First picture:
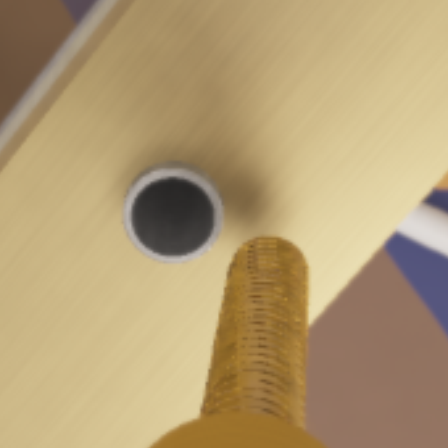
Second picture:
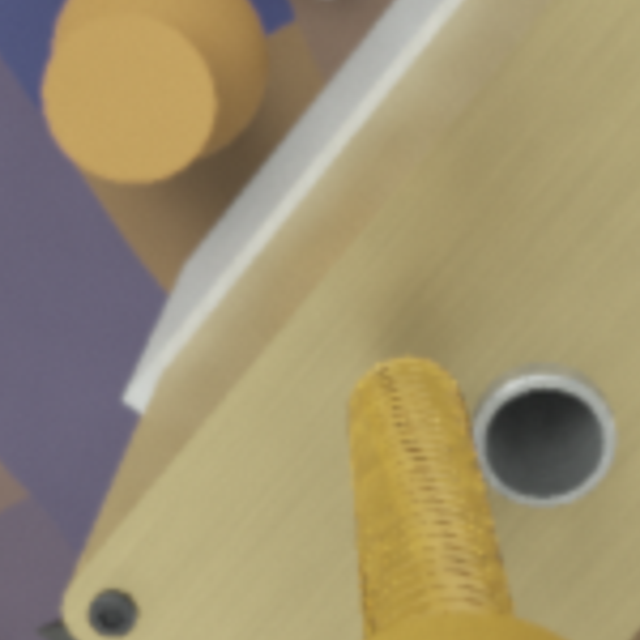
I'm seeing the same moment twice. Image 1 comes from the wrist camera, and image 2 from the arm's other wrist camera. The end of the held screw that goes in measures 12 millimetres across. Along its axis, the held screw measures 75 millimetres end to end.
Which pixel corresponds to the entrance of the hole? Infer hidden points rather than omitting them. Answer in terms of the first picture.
[172, 217]

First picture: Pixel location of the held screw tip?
[269, 271]

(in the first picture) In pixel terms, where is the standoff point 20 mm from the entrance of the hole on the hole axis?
[166, 266]

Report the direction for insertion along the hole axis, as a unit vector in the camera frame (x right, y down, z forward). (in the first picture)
[-0.01, -0.32, 0.95]

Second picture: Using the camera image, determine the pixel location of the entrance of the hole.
[544, 443]

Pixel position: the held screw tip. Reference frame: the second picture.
[406, 410]

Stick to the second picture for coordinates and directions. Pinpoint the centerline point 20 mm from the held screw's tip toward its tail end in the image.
[419, 493]

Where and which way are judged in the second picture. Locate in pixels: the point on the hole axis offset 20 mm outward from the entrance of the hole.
[555, 528]

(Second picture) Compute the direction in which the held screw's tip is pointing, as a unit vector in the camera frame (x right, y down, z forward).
[-0.09, -0.31, 0.95]

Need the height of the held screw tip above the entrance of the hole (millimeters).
6

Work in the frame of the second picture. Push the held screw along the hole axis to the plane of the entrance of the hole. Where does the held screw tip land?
[408, 387]

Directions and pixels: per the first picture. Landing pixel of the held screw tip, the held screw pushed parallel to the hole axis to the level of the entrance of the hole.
[267, 256]

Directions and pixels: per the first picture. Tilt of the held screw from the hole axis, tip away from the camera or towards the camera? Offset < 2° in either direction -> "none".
none

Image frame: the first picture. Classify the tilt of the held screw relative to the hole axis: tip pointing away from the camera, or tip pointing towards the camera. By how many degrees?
0°

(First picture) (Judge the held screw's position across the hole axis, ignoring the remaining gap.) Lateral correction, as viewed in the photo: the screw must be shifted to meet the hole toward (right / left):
Left

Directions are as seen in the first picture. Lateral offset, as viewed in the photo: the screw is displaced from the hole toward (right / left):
Right

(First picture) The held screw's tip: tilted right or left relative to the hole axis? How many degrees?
4° right

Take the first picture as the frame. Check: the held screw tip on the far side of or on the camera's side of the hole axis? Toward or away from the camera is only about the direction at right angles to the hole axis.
far side

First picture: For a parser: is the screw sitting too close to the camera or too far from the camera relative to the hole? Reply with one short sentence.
It is too far from the camera.
